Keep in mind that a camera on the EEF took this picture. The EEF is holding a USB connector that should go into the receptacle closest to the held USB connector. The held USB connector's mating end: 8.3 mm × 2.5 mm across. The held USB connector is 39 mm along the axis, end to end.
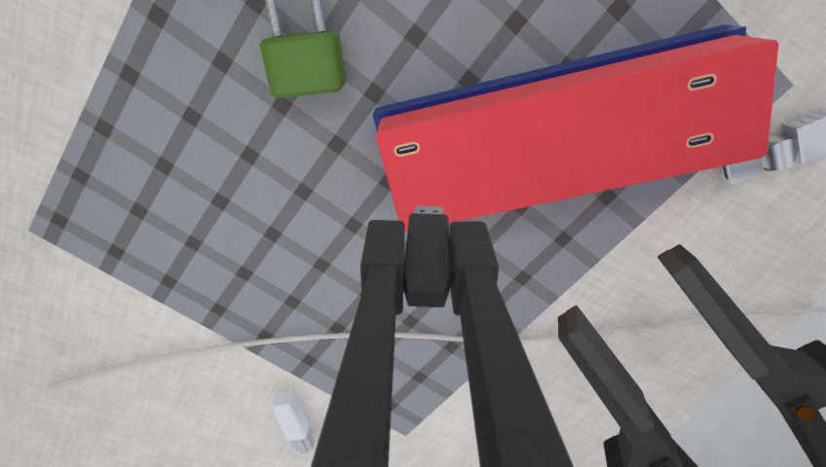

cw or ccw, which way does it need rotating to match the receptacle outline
ccw

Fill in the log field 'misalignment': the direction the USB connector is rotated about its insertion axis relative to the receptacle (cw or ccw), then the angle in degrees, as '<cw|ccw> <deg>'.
cw 14

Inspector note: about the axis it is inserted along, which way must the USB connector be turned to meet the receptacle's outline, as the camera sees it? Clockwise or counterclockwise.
counterclockwise

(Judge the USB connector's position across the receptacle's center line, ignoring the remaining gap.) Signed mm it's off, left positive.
-7.4 mm

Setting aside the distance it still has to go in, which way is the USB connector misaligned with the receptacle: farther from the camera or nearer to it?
Nearer

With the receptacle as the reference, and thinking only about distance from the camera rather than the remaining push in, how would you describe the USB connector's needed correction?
Further from the camera

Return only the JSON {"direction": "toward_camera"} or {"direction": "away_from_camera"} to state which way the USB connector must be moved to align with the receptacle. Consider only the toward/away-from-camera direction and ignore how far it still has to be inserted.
{"direction": "away_from_camera"}

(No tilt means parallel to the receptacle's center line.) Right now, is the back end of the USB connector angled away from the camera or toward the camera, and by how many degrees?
Away from the camera, 5 degrees

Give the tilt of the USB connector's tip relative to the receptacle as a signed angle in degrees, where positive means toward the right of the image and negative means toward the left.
+2°
